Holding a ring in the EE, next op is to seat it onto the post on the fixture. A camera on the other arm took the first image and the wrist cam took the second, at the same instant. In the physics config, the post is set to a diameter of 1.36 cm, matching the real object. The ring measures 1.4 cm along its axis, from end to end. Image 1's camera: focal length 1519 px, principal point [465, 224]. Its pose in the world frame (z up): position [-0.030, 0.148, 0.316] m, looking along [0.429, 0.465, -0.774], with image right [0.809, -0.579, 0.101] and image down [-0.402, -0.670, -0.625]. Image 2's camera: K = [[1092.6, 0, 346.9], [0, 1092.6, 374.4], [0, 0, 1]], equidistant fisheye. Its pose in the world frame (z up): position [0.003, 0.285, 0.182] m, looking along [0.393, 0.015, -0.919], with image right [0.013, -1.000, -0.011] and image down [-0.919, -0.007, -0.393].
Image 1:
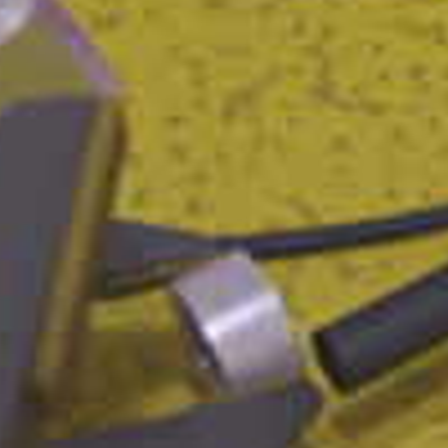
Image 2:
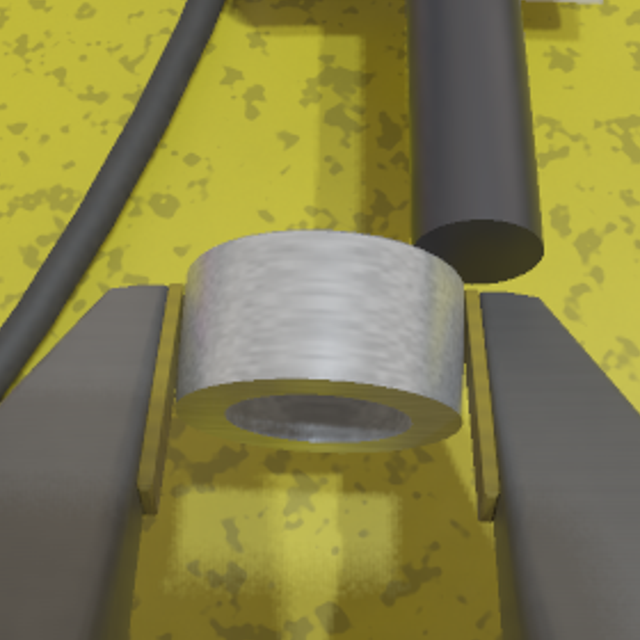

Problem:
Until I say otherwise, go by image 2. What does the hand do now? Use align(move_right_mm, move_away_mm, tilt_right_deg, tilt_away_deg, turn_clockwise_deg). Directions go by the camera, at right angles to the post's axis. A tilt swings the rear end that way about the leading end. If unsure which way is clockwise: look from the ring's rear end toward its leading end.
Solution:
align(15.6, -1.3, 2, -6, 0)
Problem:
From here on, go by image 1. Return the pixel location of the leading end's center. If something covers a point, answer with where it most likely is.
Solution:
[271, 316]
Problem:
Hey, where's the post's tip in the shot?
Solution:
[329, 363]
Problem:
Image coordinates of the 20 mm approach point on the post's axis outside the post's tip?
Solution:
[232, 414]
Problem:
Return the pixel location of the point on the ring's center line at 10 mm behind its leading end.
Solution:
[223, 342]
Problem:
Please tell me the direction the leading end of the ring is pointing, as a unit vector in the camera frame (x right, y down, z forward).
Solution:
[0.83, -0.45, 0.33]
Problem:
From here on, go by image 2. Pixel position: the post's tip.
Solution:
[477, 254]
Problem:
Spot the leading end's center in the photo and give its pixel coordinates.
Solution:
[325, 286]
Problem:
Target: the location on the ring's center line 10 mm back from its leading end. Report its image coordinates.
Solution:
[320, 380]
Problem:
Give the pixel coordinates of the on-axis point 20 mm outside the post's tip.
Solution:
[485, 439]
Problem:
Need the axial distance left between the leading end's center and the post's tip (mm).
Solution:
2.8
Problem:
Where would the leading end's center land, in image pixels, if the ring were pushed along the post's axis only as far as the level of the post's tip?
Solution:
[325, 261]
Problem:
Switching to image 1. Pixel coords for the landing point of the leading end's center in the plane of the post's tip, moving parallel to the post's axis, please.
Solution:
[284, 310]
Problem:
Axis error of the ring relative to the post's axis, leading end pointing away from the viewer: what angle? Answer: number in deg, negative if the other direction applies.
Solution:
-6.2
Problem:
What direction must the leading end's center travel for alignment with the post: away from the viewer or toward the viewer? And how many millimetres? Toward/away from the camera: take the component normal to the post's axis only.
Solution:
9.4 mm toward
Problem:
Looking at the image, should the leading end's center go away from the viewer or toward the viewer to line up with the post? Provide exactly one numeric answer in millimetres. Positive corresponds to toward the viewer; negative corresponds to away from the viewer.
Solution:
9.4
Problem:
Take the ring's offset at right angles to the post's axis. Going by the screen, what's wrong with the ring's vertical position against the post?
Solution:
It's high
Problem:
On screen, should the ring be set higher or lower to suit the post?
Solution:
lower
